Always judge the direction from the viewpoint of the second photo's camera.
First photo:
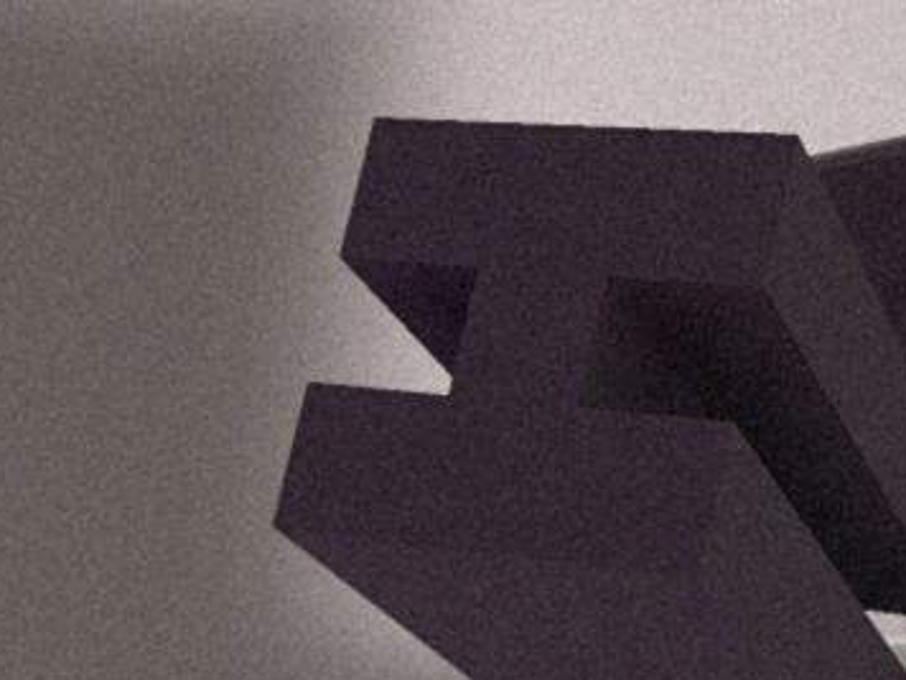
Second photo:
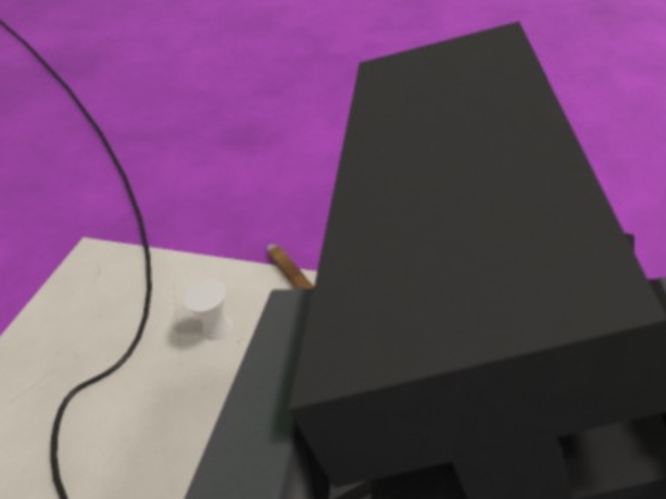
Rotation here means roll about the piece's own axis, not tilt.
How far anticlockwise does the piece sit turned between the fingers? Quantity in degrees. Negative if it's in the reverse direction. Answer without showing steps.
+14
